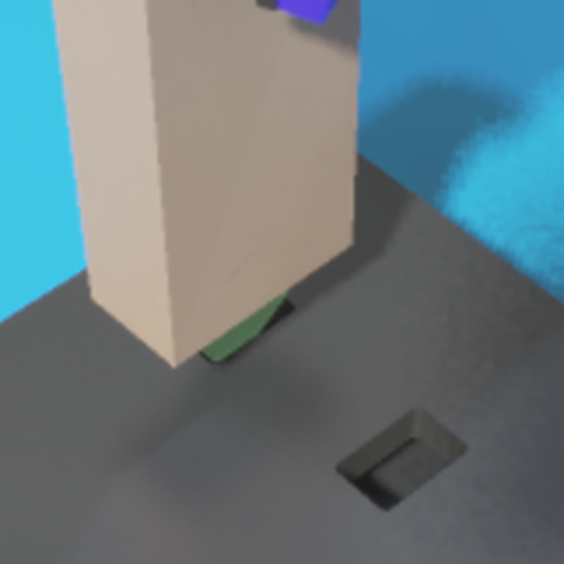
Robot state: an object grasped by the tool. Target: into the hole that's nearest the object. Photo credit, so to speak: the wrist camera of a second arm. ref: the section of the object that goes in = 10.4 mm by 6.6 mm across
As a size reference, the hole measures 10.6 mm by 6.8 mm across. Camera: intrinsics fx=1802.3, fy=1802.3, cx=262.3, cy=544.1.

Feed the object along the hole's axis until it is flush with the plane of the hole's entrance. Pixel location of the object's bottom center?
(226, 351)
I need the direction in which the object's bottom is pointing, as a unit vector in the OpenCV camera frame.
[0.01, 0.58, 0.82]
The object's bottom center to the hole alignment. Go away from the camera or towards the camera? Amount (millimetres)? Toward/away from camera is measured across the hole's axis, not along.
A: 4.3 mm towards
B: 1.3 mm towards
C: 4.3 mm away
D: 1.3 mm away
C
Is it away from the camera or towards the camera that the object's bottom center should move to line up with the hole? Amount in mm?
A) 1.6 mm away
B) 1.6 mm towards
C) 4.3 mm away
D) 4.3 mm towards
C
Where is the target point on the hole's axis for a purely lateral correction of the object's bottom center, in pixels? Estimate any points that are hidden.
(232, 302)
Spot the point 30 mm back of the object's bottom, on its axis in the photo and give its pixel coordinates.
(214, 79)
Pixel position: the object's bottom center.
(226, 337)
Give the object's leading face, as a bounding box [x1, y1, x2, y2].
[191, 311, 260, 362]
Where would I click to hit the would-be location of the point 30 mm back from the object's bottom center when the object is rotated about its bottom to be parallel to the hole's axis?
(214, 79)
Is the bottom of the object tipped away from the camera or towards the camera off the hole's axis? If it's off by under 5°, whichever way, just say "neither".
neither
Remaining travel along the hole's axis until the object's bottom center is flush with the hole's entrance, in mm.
2.0 mm
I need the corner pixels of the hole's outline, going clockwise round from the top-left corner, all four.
(166, 325), (250, 269), (298, 308), (213, 366)
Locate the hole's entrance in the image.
(232, 317)
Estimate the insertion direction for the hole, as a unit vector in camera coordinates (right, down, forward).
[0.01, 0.58, 0.82]
